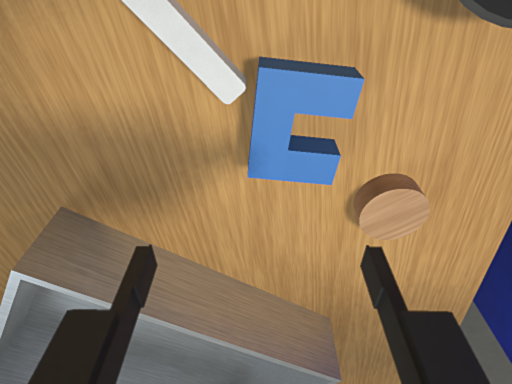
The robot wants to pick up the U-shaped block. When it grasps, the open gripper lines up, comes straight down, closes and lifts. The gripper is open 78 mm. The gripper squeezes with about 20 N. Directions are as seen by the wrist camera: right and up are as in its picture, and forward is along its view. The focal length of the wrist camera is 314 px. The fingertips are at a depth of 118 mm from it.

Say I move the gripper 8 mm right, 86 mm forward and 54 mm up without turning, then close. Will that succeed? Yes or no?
No

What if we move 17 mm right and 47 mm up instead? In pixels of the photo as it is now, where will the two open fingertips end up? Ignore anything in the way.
(199, 130) and (407, 129)

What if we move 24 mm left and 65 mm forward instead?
(150, 232) and (284, 232)

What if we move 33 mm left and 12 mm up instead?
(66, 222) and (274, 223)

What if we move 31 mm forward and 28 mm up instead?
(176, 182) and (340, 182)
